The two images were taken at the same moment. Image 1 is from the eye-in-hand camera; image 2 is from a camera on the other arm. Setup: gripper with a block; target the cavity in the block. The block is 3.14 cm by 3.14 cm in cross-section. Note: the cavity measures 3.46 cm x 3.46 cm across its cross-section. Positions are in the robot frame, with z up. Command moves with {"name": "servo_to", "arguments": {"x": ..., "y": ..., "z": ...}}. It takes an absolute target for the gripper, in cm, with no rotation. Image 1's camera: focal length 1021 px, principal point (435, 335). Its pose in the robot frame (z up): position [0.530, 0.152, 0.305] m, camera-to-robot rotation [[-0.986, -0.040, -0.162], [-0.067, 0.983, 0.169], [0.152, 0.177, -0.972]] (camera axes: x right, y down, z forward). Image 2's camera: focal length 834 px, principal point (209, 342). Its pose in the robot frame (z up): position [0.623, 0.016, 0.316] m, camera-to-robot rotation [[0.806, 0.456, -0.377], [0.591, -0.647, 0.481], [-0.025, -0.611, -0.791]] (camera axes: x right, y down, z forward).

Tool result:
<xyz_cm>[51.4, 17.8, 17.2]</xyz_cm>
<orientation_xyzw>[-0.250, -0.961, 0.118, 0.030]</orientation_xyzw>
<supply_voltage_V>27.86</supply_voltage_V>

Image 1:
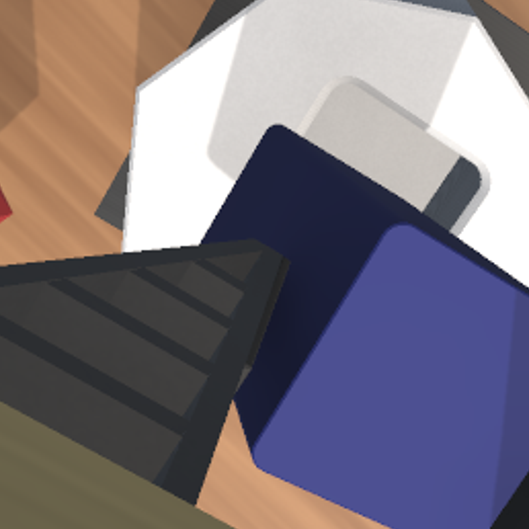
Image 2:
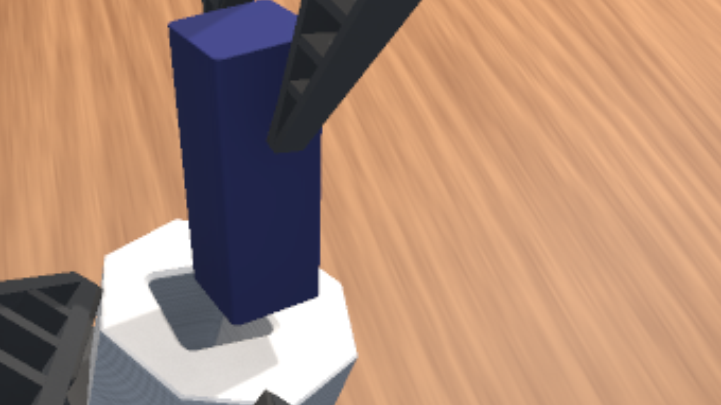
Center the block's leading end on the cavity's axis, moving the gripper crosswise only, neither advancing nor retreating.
{"name": "servo_to", "arguments": {"x": 50.3, "y": 17.4, "z": 17.4}}

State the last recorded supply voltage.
27.86 V

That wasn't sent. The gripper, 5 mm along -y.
{"name": "servo_to", "arguments": {"x": 51.4, "y": 17.3, "z": 17.2}}
